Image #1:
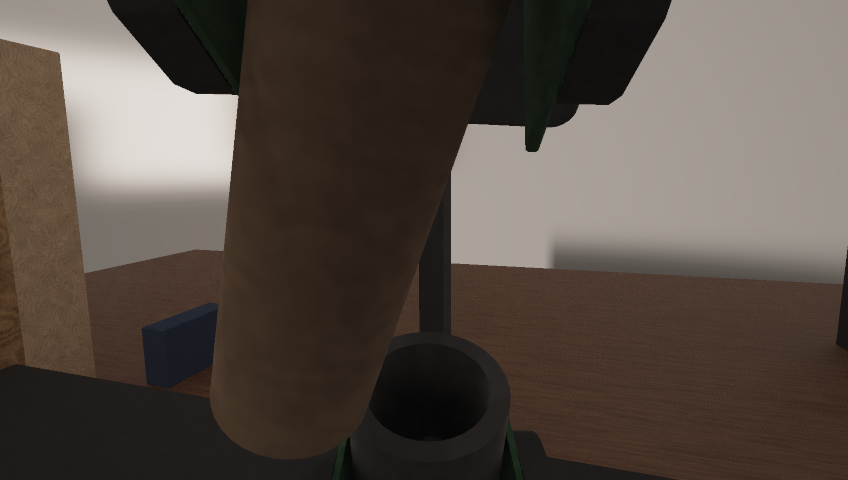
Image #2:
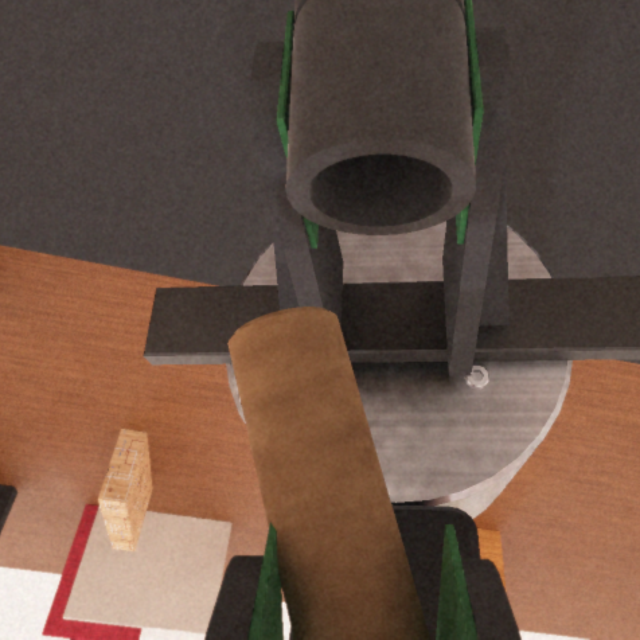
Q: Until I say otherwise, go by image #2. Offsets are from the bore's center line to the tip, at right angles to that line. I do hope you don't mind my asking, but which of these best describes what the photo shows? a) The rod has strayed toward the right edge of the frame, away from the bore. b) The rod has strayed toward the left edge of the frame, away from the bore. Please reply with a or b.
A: b
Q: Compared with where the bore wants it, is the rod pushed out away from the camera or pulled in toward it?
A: Pushed out
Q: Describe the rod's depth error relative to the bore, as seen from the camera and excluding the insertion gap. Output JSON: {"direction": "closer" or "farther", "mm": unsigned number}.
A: {"direction": "farther", "mm": 13}
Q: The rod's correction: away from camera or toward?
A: Toward the camera.
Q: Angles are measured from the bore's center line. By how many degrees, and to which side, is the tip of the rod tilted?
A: 16° to the left
